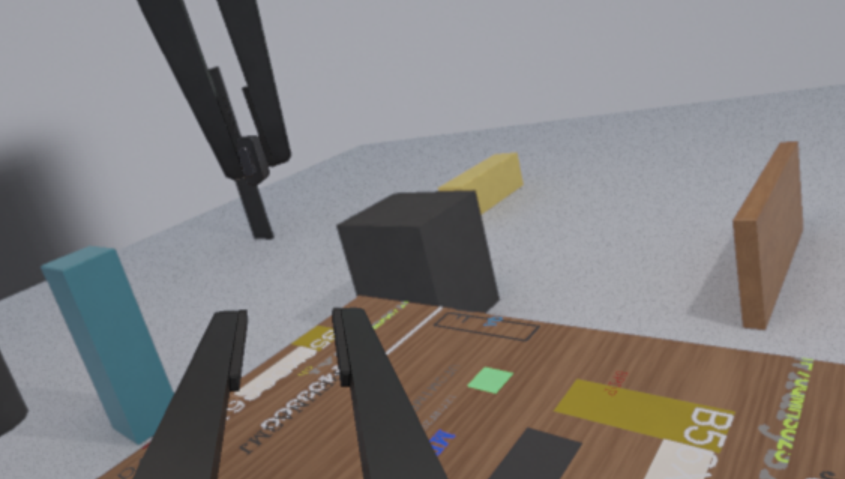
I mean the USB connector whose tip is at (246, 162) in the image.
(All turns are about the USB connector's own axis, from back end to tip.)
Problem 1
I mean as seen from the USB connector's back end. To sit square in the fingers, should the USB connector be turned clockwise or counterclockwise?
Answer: Clockwise
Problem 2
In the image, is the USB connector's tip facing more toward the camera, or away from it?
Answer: Toward
